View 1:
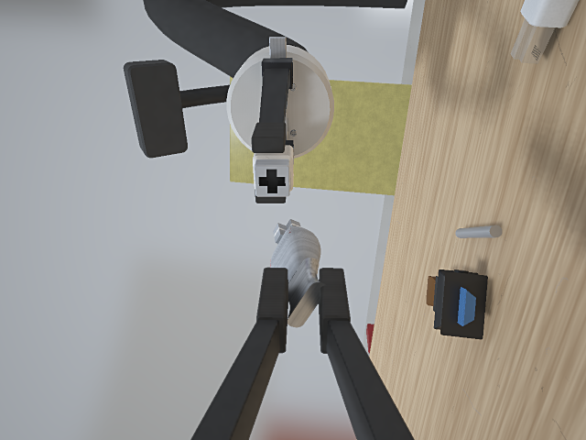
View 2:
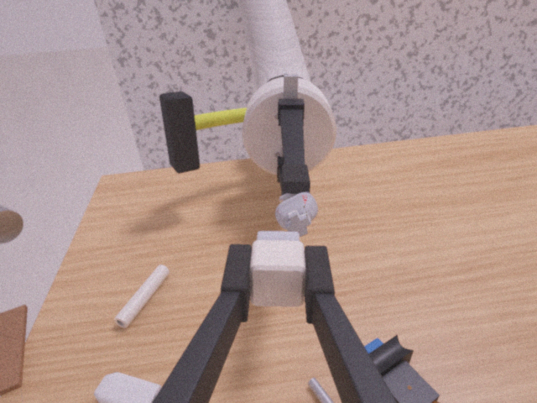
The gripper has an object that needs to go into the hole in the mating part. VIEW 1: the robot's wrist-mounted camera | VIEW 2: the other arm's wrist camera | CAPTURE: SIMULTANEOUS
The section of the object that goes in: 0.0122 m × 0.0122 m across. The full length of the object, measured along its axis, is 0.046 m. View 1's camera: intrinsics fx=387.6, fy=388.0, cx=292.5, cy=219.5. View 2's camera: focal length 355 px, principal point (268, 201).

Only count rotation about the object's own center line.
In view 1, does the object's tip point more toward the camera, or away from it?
Away
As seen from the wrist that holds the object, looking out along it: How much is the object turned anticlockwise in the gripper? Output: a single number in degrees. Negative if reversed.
-29
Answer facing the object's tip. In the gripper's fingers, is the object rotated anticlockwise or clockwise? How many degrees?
29° anticlockwise
